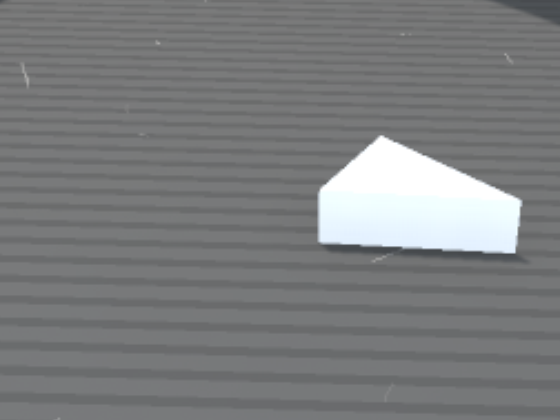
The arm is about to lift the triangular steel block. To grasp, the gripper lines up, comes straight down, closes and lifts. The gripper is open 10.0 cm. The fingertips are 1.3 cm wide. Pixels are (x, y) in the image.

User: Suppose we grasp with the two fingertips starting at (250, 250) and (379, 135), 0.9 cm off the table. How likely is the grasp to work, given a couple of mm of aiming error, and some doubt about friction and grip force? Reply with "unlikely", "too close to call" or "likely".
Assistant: unlikely
